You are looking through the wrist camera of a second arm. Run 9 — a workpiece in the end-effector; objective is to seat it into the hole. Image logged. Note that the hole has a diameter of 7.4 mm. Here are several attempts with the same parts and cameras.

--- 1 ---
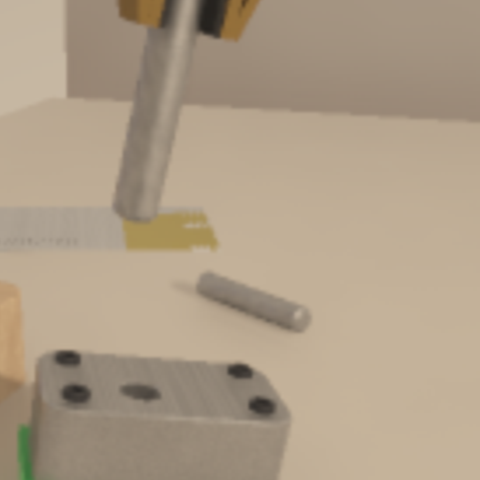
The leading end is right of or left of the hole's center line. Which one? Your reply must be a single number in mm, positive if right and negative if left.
-5.1

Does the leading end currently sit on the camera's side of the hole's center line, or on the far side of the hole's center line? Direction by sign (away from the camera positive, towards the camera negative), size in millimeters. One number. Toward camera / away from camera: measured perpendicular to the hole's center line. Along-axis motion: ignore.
-5.8

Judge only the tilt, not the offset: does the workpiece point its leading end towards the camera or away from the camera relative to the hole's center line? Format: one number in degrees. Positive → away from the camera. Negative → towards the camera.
0
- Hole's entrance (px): (140, 390)
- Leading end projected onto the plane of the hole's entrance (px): (108, 399)
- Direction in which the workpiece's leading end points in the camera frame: [-0.22, 0.87, 0.44]
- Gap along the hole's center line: 30.0 mm

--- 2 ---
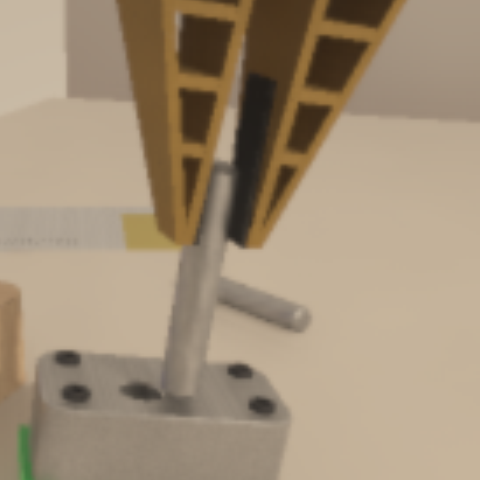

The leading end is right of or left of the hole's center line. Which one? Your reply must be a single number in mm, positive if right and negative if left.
6.4

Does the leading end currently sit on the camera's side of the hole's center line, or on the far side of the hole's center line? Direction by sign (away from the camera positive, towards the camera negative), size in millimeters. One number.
-1.0

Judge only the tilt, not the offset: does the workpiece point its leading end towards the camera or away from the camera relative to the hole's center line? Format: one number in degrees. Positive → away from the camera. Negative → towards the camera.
0
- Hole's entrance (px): (140, 390)
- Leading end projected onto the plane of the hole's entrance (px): (178, 398)
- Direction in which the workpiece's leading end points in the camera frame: [-0.15, 0.89, 0.44]
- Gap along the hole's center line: 1.0 mm

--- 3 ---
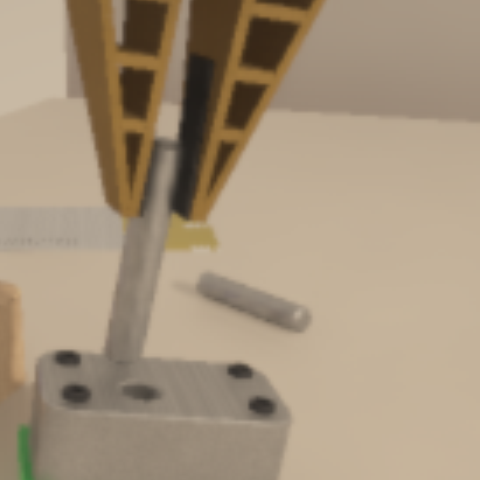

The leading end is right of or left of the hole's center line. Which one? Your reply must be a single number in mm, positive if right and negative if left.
-4.0

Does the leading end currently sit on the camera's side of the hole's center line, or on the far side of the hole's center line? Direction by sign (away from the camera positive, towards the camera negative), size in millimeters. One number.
8.6

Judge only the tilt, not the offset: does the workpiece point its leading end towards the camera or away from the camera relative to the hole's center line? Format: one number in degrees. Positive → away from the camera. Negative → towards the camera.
0
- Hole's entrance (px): (140, 390)
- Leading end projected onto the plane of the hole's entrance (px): (120, 368)
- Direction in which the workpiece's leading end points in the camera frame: [-0.20, 0.87, 0.44]
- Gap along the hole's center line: 1.7 mm

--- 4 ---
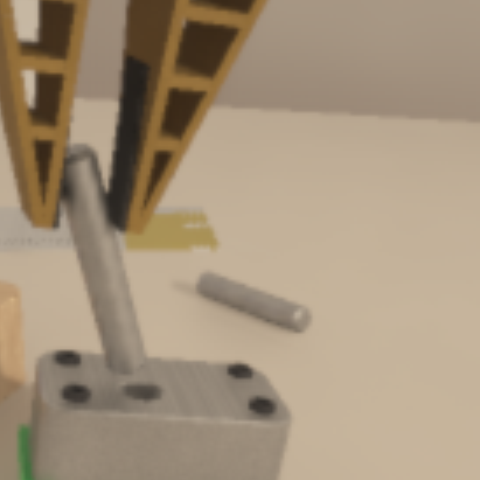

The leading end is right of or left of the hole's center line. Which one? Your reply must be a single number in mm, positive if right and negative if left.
-2.7

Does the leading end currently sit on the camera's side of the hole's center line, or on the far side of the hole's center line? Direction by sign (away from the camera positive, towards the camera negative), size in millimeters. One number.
3.9

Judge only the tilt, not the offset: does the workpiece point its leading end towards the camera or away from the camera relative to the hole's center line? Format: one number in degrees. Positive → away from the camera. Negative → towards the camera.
10
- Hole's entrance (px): (140, 390)
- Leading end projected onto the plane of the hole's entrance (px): (126, 379)
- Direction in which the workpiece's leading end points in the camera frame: [0.20, 0.80, 0.57]
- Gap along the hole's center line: 2.4 mm

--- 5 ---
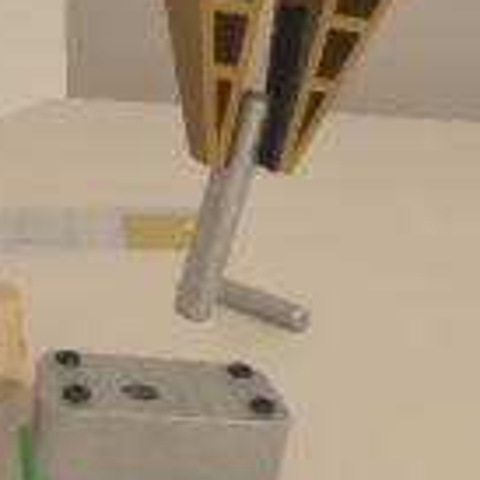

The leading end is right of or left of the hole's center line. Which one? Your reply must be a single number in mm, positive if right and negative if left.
6.4

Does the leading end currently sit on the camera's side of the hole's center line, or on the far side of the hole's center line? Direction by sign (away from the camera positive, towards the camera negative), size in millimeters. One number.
10.7

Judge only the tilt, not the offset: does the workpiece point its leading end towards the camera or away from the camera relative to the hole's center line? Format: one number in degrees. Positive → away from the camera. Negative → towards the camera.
-2
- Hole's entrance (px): (140, 390)
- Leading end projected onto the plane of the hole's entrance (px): (180, 373)
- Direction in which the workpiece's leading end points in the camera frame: [-0.26, 0.88, 0.40]
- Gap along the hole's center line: 10.8 mm

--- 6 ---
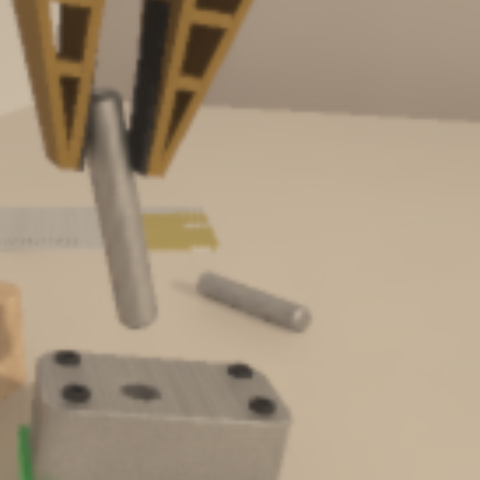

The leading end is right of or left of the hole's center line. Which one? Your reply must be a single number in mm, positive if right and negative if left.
-1.9

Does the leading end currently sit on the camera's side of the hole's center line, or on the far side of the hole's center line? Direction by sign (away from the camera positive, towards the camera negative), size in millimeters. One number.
5.8

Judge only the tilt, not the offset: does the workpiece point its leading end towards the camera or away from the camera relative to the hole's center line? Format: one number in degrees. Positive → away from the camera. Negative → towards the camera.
7
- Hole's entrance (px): (140, 390)
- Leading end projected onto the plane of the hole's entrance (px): (131, 375)
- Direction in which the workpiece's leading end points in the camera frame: [0.15, 0.83, 0.53]
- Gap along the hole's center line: 9.9 mm

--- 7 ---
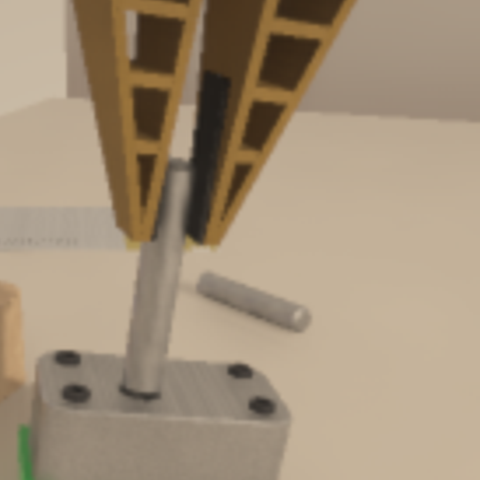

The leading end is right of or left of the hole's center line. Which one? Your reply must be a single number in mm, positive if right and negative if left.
0.0

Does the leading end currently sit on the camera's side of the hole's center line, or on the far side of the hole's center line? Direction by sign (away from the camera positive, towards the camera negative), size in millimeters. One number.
0.0

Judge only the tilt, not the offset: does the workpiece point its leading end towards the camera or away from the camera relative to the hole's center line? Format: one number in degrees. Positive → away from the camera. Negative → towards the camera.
0
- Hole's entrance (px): (140, 390)
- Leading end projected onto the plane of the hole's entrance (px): (140, 390)
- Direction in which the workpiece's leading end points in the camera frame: [-0.15, 0.88, 0.44]
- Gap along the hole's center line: 0.2 mm

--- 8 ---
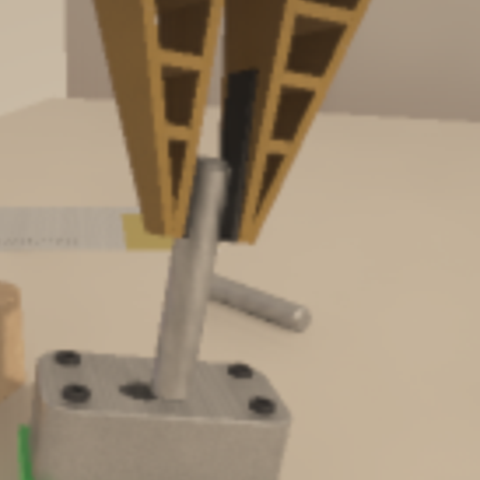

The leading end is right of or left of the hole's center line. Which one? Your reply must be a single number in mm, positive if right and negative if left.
5.0

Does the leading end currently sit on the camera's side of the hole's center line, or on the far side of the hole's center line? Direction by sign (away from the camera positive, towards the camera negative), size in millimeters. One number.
-5.1

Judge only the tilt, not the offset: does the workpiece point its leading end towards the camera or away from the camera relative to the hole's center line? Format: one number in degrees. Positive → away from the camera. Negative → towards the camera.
0
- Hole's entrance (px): (140, 390)
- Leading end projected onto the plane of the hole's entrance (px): (168, 406)
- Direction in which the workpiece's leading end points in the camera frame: [-0.15, 0.88, 0.44]
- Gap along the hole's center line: 1.8 mm
